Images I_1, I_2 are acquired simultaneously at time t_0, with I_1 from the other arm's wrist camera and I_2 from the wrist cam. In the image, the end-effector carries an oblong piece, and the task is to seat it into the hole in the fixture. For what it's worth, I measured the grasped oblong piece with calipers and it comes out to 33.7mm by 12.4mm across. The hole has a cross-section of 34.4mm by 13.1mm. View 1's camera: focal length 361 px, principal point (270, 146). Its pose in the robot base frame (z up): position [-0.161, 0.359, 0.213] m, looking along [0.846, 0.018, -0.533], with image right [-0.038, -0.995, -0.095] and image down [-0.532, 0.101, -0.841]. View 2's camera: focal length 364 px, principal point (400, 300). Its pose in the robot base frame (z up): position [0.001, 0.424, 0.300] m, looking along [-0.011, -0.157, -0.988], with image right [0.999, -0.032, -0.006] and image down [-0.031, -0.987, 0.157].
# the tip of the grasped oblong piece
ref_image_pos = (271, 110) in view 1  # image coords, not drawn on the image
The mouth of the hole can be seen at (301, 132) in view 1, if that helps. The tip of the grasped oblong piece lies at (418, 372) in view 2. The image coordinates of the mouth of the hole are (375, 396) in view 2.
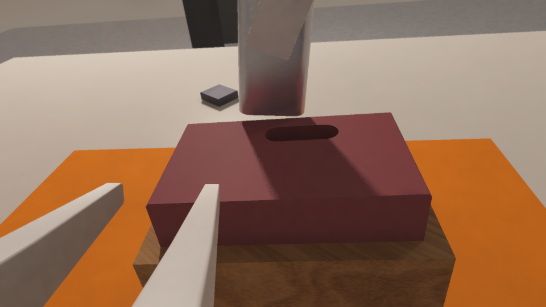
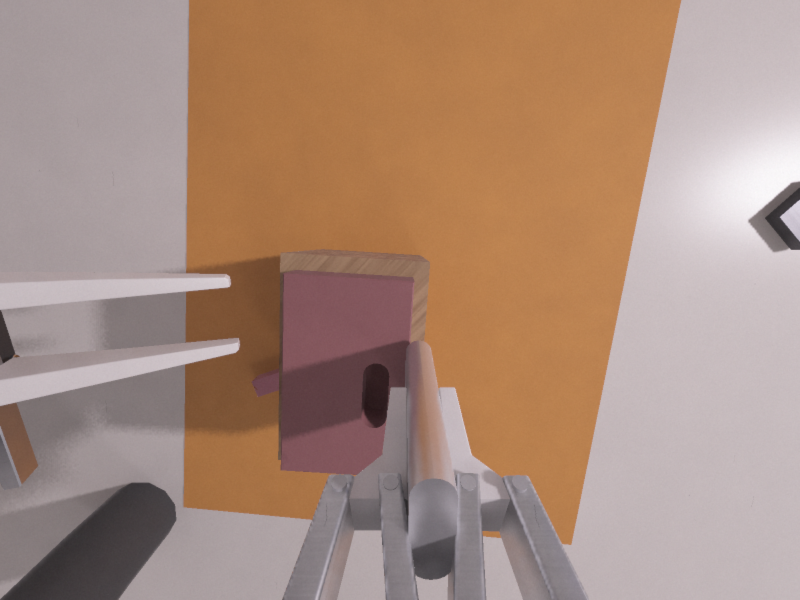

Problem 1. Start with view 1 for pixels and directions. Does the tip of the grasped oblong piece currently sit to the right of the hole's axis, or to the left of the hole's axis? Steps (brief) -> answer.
Tip at (271, 110), hole at (301, 132)
Gap along the axis ≈ 2.3 mm
Pushed straight in, it lands at (272, 114)
Its miss has a component of 27.4 px to the left
Scale that way ≈ 2.03 px/mm
Offset = 27.4 / 2.03 = 13.5 mm
Answer: Left

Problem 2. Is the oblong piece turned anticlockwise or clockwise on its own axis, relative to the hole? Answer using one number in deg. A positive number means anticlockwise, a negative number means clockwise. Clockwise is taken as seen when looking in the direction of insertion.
4

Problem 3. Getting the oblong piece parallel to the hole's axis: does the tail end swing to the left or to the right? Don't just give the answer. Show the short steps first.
Tip at (271, 110)
20 mm back along its center line: (273, 73)
If it were straight, that would be at (268, 73)
The difference has a component of 5.3 px to the right
At about 2.06 px/mm, that's 5.3 / 2.06 = 2.6 mm
Its tail end leans asin(2.6 / 20) = 7° that way, so its tip points to the left
Answer: Left

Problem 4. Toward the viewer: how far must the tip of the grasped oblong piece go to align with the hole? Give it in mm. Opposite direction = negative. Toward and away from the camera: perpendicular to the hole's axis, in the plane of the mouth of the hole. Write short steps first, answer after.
View 1: tip at (271, 110), hole at (301, 132)
View 2: tip at (418, 372), hole at (375, 396)
Let g be the gap along the axis, d the offset away from view 1's camera, and s the offset to the right in view 1
s ≈ -13.5 mm
In view 1 it looks 12.6 mm out along the axis: 0.86 g + 0.51 d + 0.02 s = 12.6
In view 2 it looks 18.9 mm across the axis (right is positive): 0.98 d + 0.17 s = 18.9
Solving: g = 2.1 mm, d = 21.6 mm
Answer: 21.6
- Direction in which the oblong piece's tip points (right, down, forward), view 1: [-0.03, 0.84, 0.53]
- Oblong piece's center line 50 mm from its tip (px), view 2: (424, 438)
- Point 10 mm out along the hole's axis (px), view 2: (373, 405)
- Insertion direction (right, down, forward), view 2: [0.01, -0.16, 0.99]
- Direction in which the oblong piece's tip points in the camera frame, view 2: [0.01, -0.28, 0.96]
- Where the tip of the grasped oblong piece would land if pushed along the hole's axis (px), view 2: (418, 370)
